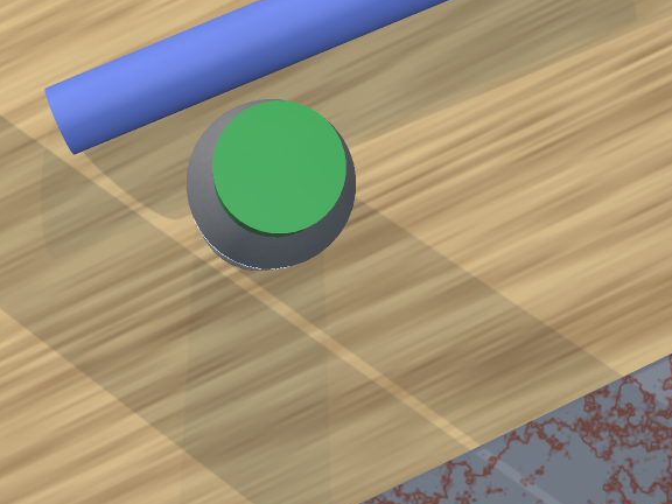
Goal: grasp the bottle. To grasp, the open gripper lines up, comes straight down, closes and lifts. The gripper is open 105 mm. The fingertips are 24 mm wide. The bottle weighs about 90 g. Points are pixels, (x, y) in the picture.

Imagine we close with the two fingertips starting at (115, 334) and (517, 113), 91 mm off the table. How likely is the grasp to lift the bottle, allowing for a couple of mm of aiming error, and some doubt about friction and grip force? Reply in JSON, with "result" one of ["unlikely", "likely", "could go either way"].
{"result": "could go either way"}
